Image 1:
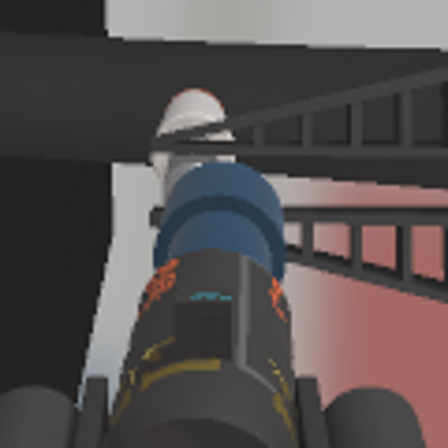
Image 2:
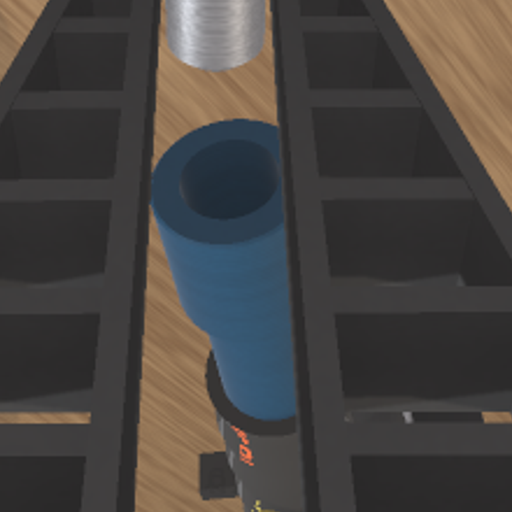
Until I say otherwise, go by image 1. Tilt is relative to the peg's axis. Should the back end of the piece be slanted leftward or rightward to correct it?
It should be slanted rightward.
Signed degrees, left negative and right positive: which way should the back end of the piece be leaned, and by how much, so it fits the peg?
+3°
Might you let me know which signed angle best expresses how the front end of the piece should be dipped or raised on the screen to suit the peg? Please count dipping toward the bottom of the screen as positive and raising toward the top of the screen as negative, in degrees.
+9°
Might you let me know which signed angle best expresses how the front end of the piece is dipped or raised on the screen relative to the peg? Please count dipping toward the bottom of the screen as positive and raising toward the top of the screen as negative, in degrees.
-9°
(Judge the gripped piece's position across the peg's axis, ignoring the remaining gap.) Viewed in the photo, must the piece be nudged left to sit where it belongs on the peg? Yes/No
Yes
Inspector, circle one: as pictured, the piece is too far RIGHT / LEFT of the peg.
Right
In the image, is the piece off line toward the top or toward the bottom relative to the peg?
Toward the bottom
